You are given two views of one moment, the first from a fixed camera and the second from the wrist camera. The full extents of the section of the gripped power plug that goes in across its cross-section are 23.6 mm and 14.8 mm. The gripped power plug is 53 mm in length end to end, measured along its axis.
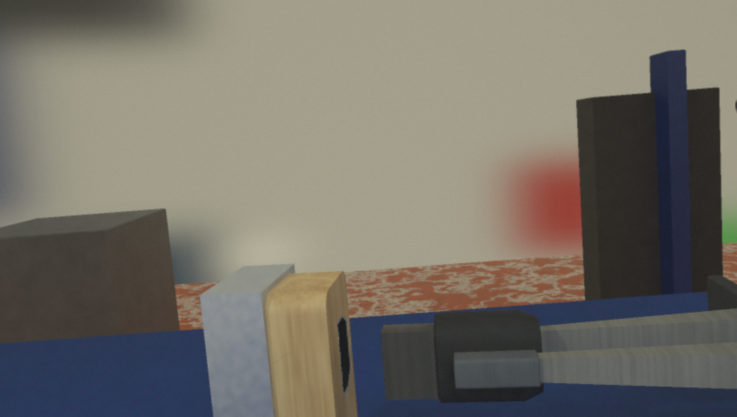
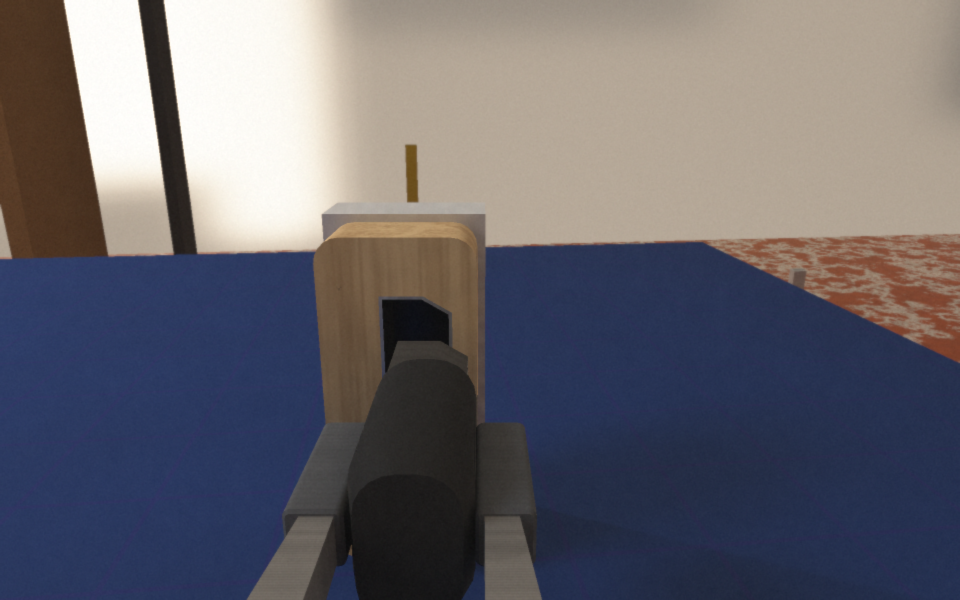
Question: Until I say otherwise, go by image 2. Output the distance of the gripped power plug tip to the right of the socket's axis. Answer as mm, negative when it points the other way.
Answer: +5.8
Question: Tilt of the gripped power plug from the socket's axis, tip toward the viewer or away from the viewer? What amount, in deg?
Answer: 0°
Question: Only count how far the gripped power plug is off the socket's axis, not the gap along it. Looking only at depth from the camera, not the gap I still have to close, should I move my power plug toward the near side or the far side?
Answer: Toward the near side.
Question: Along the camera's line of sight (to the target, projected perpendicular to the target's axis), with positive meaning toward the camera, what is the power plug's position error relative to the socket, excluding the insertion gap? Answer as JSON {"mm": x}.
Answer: {"mm": -3.6}
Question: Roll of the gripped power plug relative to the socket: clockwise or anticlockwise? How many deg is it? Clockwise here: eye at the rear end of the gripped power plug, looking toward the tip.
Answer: 0°
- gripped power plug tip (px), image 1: (385, 358)
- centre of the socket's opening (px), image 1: (344, 352)
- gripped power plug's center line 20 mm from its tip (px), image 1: (442, 357)
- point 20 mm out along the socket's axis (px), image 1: (402, 350)
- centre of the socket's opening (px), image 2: (416, 348)
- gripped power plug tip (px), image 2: (434, 391)
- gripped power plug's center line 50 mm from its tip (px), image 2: (410, 540)
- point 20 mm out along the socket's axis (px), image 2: (407, 384)
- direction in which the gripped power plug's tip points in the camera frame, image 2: [0.00, -0.29, 0.96]
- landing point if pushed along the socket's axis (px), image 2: (437, 367)
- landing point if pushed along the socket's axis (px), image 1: (347, 360)
